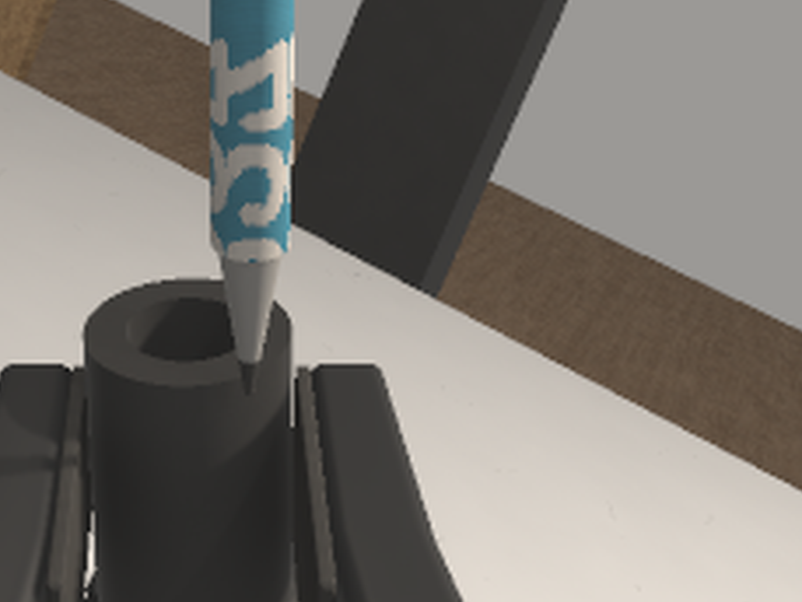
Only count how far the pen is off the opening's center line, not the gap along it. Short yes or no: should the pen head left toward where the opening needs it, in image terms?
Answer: Yes
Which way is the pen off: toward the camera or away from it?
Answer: Toward the camera, 13.3 mm.
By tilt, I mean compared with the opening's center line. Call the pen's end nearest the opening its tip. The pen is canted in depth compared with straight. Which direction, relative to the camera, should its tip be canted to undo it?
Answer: Toward the camera
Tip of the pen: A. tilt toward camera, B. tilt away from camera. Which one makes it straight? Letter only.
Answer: A
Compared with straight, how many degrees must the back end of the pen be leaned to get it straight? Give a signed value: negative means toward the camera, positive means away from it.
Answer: +2°
